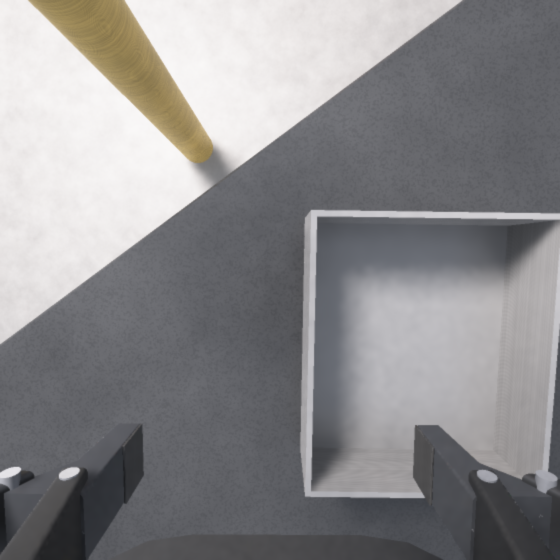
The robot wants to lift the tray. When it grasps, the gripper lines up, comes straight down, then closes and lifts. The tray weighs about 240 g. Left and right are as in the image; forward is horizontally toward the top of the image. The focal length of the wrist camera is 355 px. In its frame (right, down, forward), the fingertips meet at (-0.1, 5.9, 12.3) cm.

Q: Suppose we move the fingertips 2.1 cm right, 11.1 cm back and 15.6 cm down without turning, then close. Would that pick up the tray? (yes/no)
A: no

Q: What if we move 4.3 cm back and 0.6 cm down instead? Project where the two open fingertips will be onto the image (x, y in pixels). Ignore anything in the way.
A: (153, 550) and (403, 552)

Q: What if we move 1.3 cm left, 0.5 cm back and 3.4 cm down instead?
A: (143, 418) and (355, 420)

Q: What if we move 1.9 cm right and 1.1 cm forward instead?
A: (198, 420) and (470, 421)

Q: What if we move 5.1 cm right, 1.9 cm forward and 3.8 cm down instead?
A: (287, 362) and (496, 364)
